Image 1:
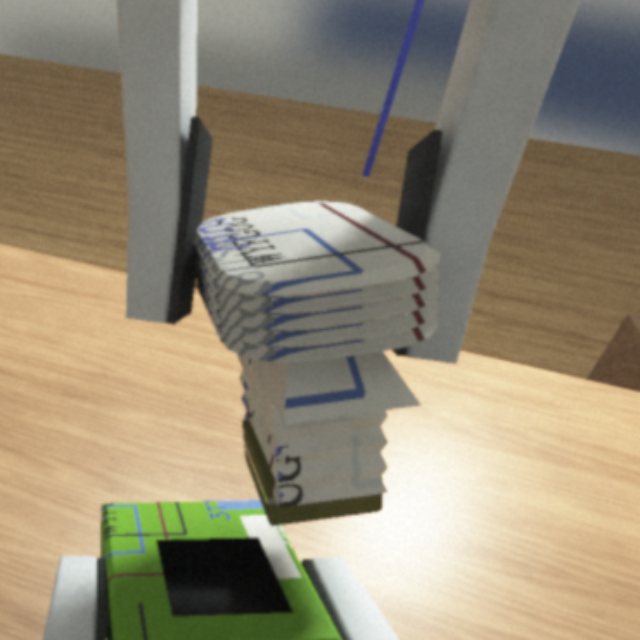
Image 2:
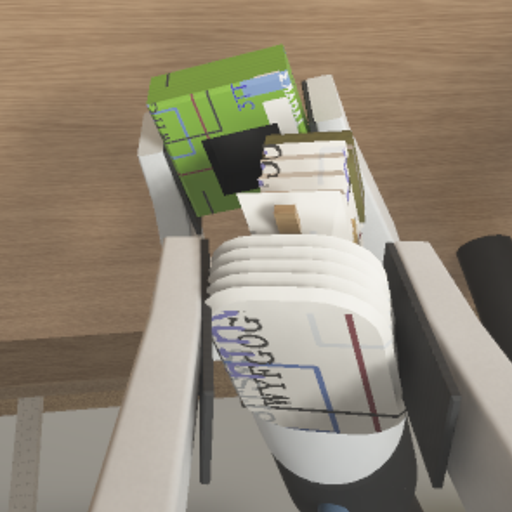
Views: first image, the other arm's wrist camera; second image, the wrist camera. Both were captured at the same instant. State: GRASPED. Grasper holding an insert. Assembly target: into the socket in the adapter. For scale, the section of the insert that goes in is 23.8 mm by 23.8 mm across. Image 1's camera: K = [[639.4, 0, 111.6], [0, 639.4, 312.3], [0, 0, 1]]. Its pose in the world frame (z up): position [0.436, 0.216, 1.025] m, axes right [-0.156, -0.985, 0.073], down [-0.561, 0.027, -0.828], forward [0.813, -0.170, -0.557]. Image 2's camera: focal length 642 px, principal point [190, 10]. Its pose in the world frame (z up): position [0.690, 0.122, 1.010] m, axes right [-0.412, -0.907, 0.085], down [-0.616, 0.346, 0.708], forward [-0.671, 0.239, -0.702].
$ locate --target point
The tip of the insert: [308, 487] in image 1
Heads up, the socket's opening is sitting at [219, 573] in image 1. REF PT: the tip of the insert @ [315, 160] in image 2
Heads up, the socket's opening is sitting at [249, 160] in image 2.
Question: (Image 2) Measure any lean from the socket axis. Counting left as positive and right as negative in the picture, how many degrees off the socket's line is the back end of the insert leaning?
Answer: 9.3°
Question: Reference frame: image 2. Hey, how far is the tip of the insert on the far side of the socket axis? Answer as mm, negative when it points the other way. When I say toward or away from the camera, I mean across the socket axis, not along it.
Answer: -12
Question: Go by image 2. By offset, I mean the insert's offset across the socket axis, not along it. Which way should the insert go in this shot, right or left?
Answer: It should go left.
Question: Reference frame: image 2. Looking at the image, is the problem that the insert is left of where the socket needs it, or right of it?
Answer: It's right of it.
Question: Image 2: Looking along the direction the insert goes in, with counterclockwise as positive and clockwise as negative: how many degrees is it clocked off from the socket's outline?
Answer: -3.3°
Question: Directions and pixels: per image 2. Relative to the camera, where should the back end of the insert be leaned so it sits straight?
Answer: Toward the camera
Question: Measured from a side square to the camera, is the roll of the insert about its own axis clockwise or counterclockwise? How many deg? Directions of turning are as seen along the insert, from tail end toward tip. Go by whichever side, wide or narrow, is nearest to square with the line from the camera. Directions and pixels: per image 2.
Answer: 11.6 degrees counterclockwise
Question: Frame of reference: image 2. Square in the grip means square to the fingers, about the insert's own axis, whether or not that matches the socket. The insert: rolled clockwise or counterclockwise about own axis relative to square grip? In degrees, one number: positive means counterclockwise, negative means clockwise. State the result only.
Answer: 17.2
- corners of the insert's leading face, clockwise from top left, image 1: [248, 465], [341, 452], [378, 512], [271, 526]
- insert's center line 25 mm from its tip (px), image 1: [303, 389]
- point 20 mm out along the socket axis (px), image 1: [225, 493]
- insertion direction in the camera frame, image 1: [-0.02, 0.96, 0.28]
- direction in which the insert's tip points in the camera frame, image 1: [0.15, 0.93, 0.35]
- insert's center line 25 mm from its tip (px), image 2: [312, 235]
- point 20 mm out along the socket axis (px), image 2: [252, 207]
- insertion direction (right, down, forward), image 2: [0.04, -0.48, 0.87]
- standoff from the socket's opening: 16 mm
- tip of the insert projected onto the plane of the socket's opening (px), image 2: [309, 125]
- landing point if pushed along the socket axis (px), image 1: [301, 546]
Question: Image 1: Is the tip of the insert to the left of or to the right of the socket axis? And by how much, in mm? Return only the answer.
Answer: 17 mm right
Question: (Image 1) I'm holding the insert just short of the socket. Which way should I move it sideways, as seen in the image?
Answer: Left.
